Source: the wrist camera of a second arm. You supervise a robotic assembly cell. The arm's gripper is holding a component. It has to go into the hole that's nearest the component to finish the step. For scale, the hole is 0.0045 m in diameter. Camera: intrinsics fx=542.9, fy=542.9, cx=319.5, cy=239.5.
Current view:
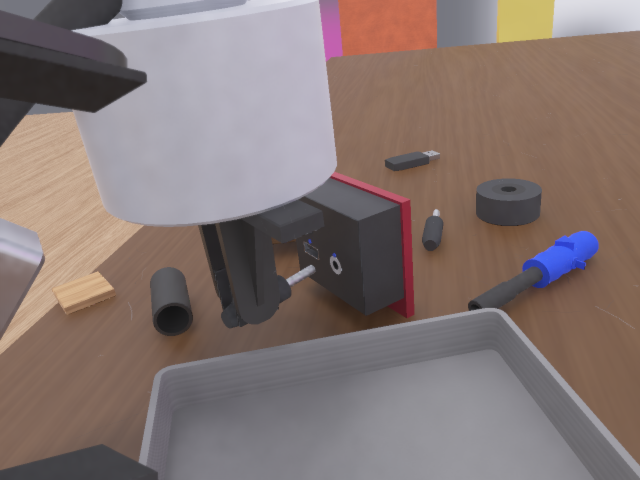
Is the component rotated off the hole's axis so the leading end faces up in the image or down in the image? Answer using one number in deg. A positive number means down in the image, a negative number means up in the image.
-7
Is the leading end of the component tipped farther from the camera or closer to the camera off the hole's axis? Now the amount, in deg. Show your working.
Leading end at x=313, y=268
30 mm back along its center line: x=261, y=299
If it were straight, that would be at x=253, y=292
The difference has a component of 3.4 px closer to the camera
At about 0.8 px/mm, that's 3.4 / 0.8 = 4.2 mm
Its back end leans asin(4.2 / 30) = 8° that way, so its leading end points farther from the camera
Answer: farther, 8°
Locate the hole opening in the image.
x=335, y=265
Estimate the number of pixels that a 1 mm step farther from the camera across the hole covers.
1.0
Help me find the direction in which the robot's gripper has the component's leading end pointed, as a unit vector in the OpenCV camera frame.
[0.71, -0.40, 0.59]
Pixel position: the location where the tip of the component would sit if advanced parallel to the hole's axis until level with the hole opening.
x=335, y=259
